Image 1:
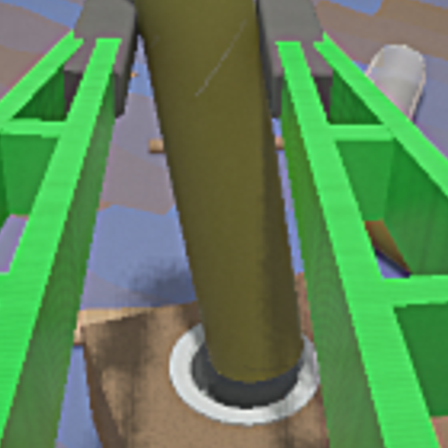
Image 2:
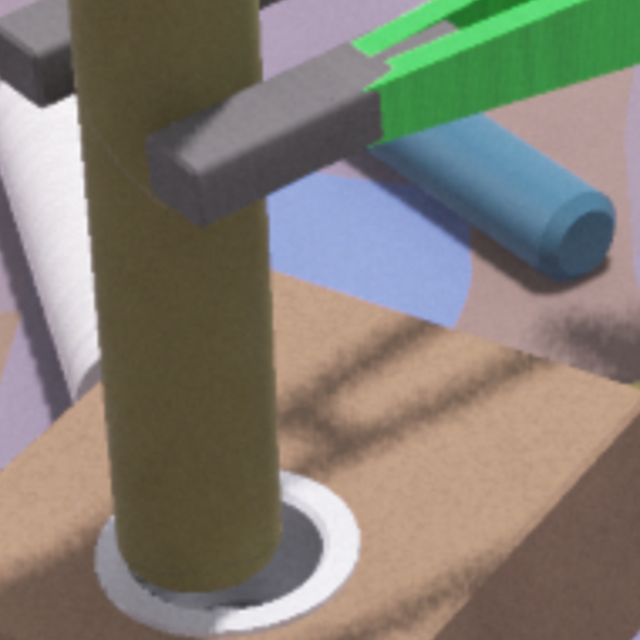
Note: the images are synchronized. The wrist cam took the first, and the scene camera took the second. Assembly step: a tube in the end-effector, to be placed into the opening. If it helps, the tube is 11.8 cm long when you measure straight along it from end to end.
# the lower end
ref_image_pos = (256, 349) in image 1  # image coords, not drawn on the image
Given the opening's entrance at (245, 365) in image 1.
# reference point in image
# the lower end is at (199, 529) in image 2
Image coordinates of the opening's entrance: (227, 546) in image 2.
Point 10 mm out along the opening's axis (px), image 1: (248, 332)
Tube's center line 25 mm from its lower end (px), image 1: (239, 252)
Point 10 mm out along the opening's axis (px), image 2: (221, 477)
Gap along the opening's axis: 2.4 mm
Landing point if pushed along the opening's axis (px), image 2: (200, 545)
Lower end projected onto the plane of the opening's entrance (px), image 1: (255, 356)

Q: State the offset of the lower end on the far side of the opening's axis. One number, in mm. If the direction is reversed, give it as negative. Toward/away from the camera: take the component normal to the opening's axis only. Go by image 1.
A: 2.5

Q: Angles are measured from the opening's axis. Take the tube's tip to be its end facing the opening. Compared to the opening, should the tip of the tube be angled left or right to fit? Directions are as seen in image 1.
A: Left.

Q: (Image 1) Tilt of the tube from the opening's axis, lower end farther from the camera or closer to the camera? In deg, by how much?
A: 4 deg closer

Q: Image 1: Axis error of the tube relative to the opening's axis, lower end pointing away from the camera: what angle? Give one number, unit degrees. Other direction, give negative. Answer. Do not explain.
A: -4

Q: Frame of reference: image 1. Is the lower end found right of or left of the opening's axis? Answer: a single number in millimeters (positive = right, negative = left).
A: 1.8

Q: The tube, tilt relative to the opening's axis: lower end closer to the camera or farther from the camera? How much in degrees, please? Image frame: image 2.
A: 11 deg farther

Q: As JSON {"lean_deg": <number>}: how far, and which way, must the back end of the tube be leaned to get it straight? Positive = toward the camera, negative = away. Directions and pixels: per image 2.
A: {"lean_deg": -11}
